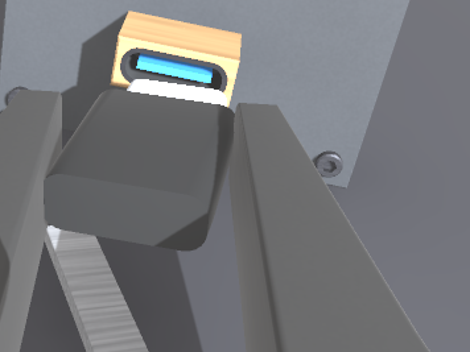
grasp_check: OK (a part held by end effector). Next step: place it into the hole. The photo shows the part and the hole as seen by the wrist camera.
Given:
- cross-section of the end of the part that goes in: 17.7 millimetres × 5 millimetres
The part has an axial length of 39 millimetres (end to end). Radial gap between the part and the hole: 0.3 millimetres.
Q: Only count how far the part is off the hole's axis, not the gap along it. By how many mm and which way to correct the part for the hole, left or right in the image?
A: 1.6 mm left
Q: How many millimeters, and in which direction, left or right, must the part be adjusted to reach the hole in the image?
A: 1.6 mm, left
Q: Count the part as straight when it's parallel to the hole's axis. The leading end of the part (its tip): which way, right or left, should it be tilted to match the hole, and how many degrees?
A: Left, 6°
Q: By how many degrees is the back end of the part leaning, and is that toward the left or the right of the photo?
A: 6°, toward the left.
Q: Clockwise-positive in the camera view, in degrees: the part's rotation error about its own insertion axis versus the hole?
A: -6°
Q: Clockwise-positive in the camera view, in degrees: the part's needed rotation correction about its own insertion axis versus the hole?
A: 6°
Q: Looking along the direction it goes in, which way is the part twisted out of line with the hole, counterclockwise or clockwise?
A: It's twisted 6° counterclockwise out of line.
